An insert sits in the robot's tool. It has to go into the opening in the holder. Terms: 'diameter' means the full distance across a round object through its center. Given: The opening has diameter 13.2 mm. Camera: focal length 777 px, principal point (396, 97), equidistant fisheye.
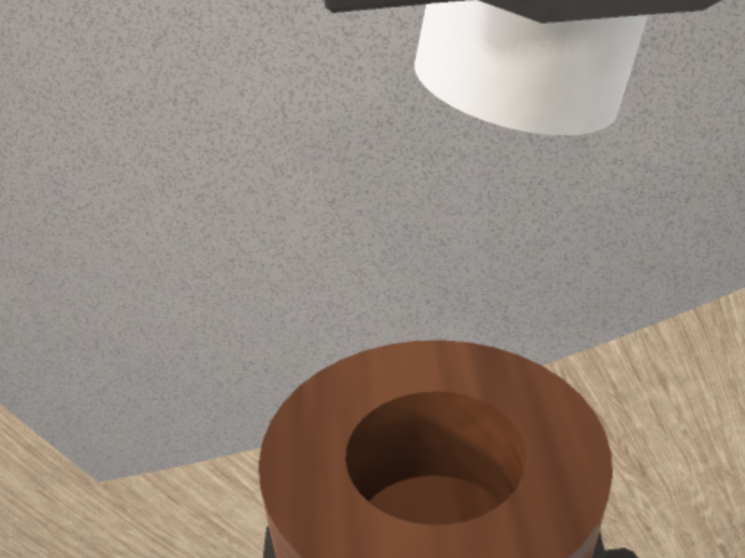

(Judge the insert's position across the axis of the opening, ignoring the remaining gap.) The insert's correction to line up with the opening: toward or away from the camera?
Toward

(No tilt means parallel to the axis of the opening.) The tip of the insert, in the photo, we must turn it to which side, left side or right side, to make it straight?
right

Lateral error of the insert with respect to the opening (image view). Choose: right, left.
Right
